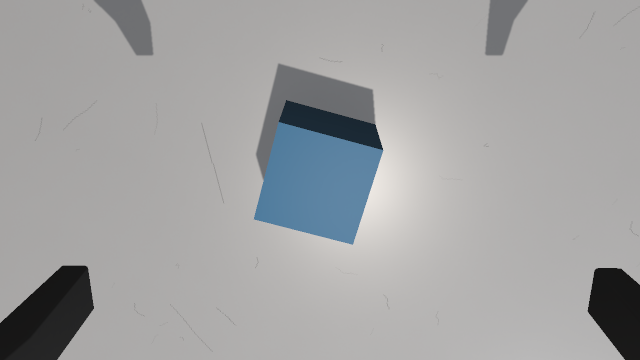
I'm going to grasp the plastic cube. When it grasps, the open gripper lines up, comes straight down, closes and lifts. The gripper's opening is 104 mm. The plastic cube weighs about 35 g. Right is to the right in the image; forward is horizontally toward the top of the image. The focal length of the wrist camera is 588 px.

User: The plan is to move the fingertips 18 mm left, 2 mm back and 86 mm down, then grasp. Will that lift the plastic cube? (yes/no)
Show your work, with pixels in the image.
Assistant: Open fingertips: (134, 169) and (432, 169)
Their height above the table: 16 mm
Way in: clear.
The fingers overlap it by 17 mm from their tips.
Width at the pads: 35 mm
Once gripped, the pads press on it about 10° from head-on.
Weight: about 35 g
Center of mass: (318, 169), 1 mm horizontally from the middle of where it's gripped
The pads can hold that.
Answer: yes

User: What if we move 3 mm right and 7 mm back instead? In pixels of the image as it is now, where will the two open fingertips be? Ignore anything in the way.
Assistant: (110, 318) and (602, 321)
